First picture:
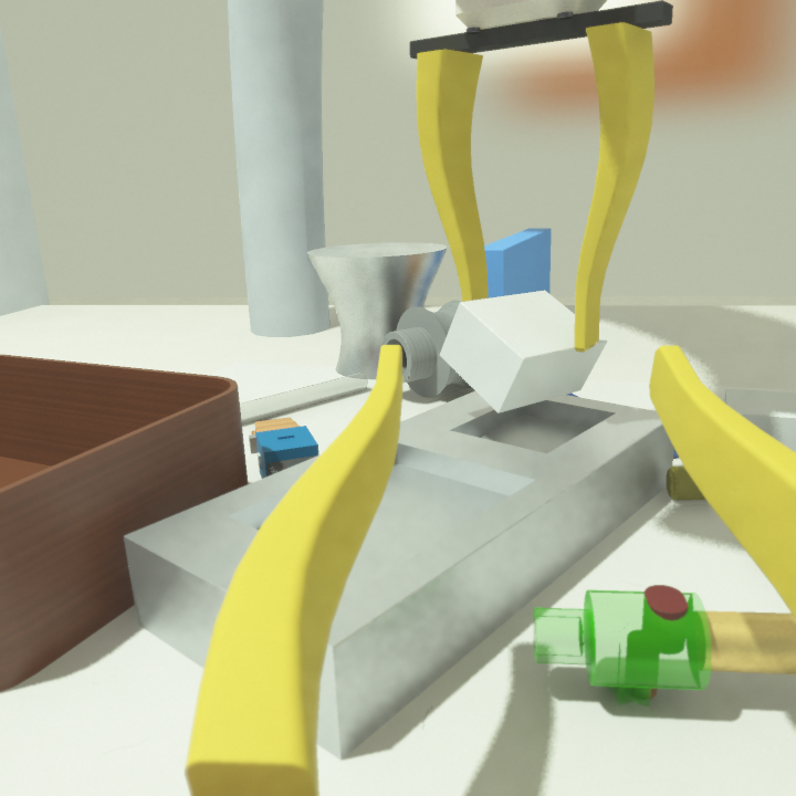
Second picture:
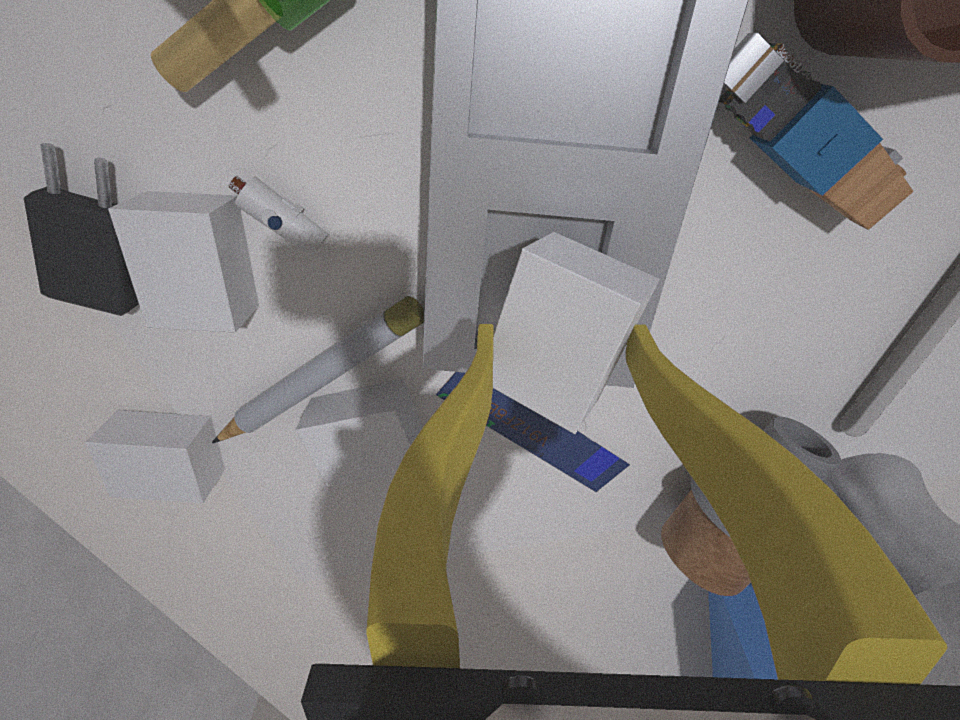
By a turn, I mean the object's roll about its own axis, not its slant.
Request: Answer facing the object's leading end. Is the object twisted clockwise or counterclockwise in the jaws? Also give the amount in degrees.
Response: Counterclockwise, 18 deg
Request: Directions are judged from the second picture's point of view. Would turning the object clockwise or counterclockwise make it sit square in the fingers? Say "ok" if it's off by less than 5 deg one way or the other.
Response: Counterclockwise
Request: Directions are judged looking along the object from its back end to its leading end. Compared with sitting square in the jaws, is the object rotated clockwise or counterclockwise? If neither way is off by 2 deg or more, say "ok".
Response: Clockwise
